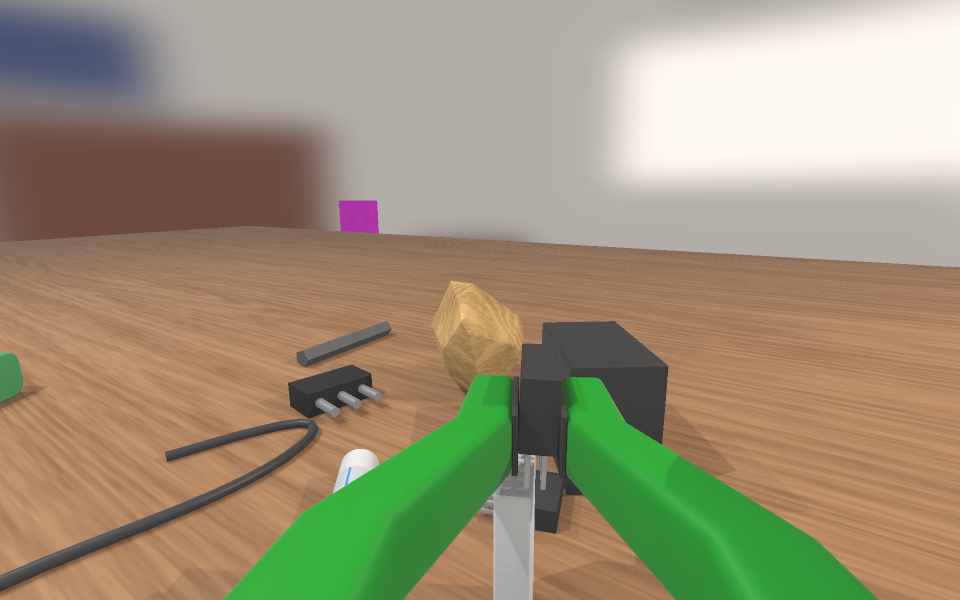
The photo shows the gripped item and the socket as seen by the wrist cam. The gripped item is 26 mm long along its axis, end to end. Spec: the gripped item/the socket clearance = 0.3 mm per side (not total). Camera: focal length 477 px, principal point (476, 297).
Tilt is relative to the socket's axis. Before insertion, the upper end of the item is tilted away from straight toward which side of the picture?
Right
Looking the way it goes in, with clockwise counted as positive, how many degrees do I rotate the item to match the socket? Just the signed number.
+4
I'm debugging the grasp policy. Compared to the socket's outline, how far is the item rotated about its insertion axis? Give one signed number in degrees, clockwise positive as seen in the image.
-4°
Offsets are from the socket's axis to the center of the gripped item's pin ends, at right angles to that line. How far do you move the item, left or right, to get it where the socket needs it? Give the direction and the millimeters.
4 mm left
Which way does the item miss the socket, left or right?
right
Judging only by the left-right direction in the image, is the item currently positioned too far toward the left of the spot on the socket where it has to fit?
No
